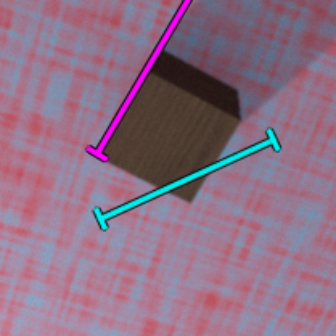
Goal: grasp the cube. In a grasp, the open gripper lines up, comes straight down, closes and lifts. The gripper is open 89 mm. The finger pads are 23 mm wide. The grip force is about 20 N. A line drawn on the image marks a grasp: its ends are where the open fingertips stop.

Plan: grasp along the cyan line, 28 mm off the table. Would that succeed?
No.
